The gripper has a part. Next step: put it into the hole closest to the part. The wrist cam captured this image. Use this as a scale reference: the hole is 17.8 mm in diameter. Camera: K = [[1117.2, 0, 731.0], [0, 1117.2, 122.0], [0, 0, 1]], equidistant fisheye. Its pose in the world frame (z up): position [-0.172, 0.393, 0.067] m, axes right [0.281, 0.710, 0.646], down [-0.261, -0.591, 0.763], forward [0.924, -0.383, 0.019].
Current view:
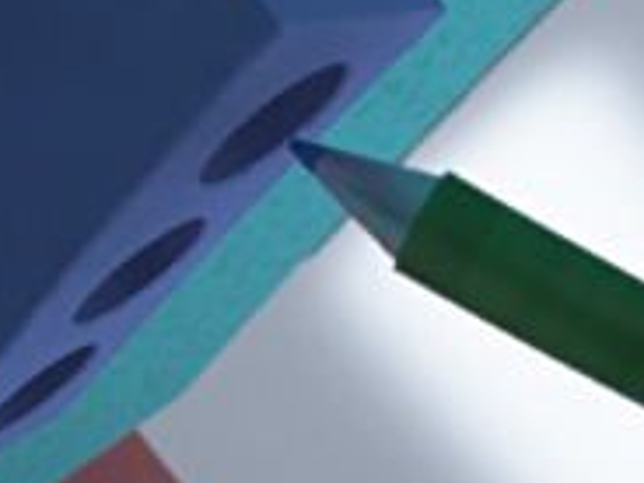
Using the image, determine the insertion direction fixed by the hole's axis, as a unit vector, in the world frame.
[0.00, 0.00, -1.00]
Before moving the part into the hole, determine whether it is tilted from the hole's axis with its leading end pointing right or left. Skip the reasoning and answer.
left
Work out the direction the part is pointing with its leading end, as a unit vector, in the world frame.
[-0.21, -0.28, -0.94]
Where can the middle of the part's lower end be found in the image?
(290, 142)
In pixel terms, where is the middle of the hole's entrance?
(275, 128)
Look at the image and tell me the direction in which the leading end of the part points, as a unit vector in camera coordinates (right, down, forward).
[-0.86, -0.49, -0.10]
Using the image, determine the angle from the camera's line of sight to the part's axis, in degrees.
77°
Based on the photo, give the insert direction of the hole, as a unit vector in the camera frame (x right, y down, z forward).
[-0.65, -0.76, -0.02]
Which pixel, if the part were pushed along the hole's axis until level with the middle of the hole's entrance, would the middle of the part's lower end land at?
(277, 125)
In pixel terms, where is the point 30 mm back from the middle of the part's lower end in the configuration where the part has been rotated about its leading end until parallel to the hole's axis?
(497, 395)
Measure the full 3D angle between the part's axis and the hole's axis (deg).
21°
